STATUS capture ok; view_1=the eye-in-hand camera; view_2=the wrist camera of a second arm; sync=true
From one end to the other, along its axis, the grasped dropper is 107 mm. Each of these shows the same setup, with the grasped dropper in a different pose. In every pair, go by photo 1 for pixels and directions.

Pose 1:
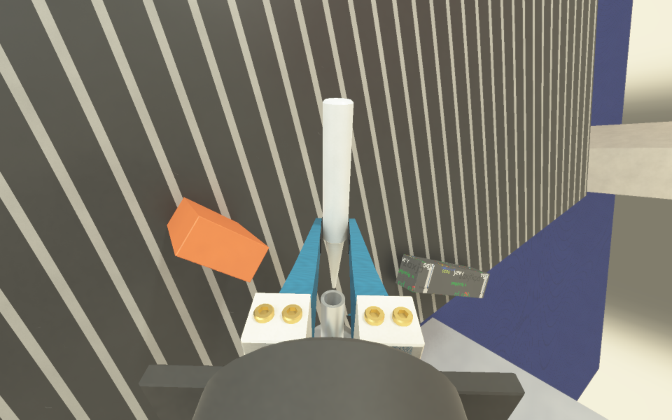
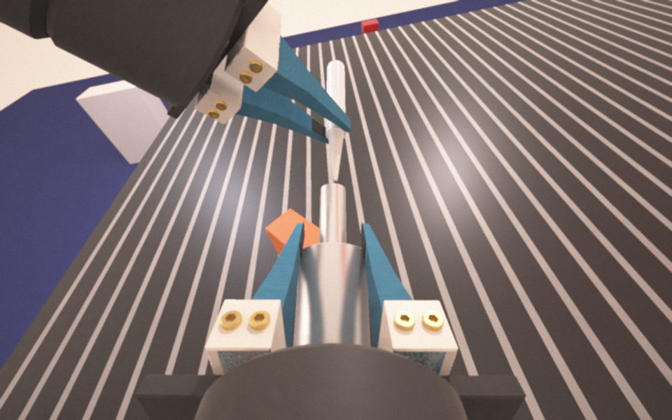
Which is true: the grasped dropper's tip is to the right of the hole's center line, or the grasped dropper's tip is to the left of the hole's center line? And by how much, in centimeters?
right, 0.04 cm
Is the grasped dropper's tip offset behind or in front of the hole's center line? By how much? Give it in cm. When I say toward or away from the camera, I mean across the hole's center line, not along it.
behind, 0.18 cm
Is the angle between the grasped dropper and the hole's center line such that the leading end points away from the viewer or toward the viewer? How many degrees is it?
0 degrees
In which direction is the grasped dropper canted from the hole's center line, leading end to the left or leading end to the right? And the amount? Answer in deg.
0 degrees
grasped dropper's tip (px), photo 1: [333, 287]
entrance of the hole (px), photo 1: [332, 298]
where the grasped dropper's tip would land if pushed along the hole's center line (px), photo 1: [333, 296]

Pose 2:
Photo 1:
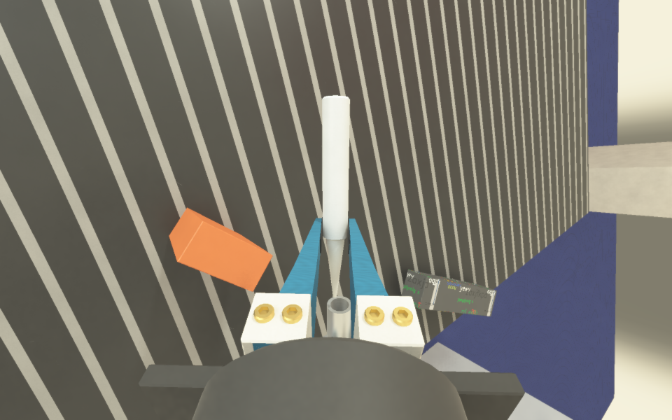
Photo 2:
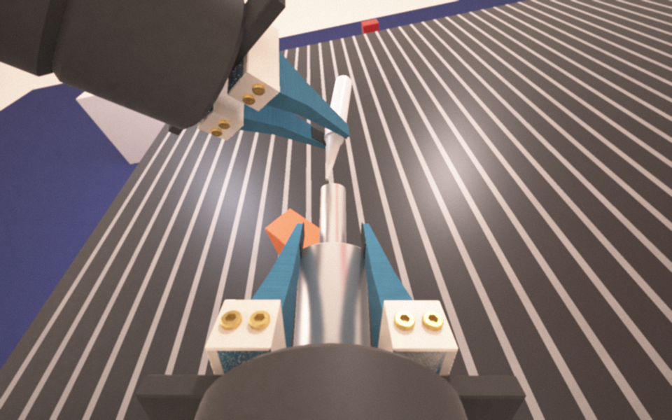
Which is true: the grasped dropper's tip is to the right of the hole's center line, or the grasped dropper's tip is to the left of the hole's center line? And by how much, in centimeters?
left, 0.28 cm
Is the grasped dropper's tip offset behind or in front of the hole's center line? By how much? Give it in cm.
in front, 0.25 cm
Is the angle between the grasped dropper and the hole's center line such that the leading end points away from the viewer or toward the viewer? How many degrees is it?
toward, 10 degrees
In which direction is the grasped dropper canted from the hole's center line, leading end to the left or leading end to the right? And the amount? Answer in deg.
right, 1 degree
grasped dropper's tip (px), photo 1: [334, 296]
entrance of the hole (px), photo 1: [339, 304]
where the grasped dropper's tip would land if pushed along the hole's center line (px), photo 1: [334, 307]

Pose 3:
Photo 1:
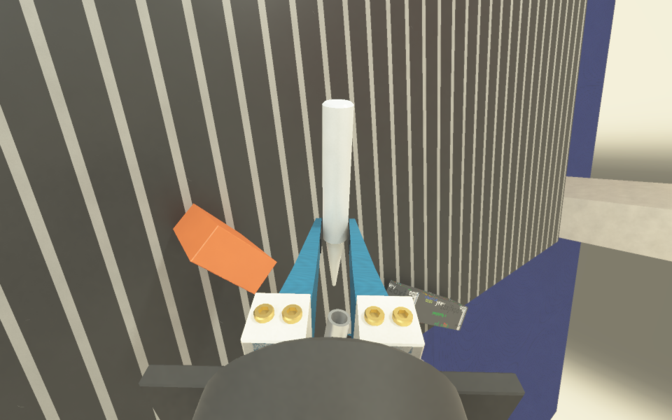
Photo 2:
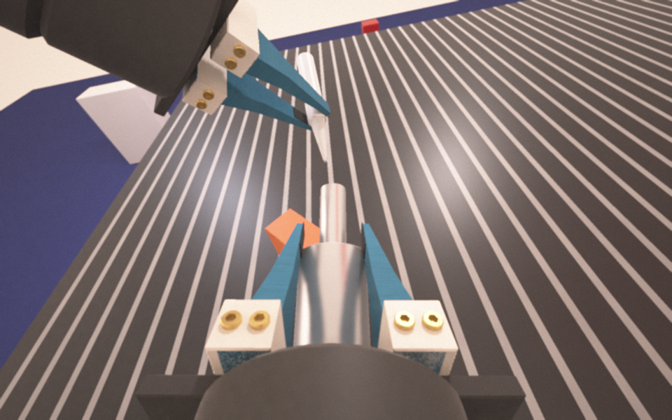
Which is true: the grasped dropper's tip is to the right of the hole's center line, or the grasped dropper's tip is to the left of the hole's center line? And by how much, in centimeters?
left, 0.72 cm
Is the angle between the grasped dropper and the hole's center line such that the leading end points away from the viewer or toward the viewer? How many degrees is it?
away, 8 degrees
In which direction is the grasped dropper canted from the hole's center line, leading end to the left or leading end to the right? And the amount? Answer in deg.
right, 6 degrees
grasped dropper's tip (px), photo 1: [333, 284]
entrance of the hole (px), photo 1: [339, 317]
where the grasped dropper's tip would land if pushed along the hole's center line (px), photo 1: [328, 315]

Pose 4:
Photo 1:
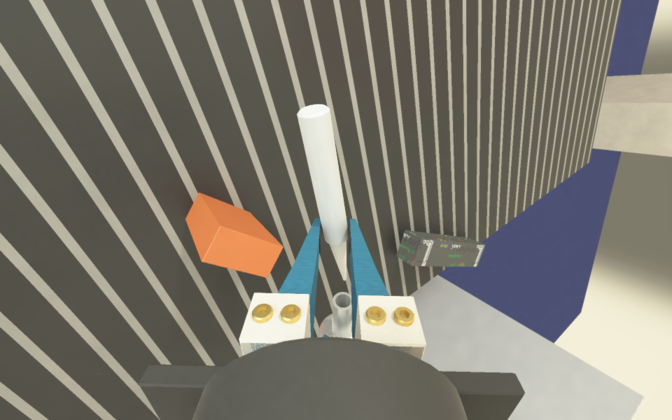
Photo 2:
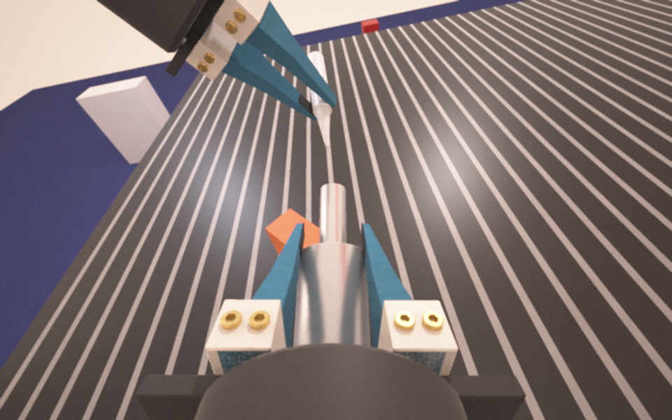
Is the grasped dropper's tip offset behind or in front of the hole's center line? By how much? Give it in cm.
in front, 0.52 cm
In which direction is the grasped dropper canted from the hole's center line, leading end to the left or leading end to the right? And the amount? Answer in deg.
right, 9 degrees
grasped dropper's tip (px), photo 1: [344, 279]
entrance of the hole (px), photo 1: [343, 300]
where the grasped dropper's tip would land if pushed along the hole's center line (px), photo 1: [343, 307]

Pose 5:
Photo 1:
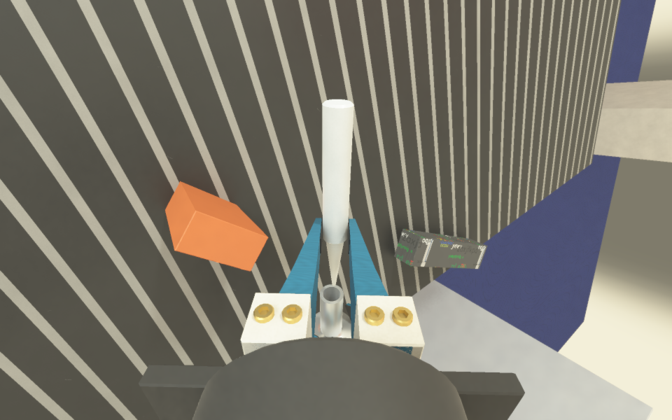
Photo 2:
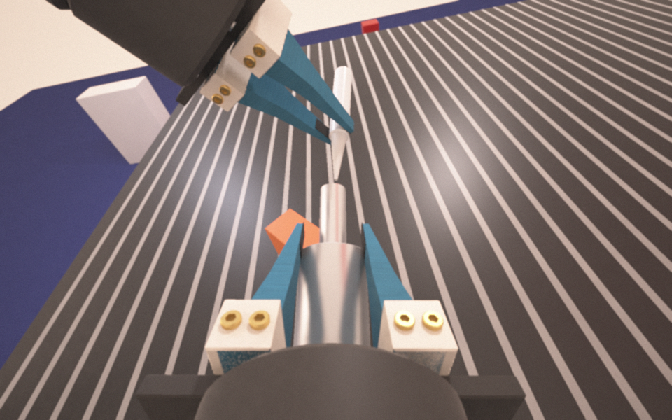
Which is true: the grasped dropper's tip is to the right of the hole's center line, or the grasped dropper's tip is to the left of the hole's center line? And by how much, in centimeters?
right, 0.12 cm
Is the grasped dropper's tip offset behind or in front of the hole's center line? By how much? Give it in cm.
behind, 0.10 cm
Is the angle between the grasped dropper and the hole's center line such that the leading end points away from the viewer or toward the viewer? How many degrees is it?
toward, 5 degrees
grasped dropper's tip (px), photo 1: [333, 284]
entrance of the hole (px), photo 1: [331, 293]
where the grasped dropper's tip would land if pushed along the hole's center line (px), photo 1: [333, 292]
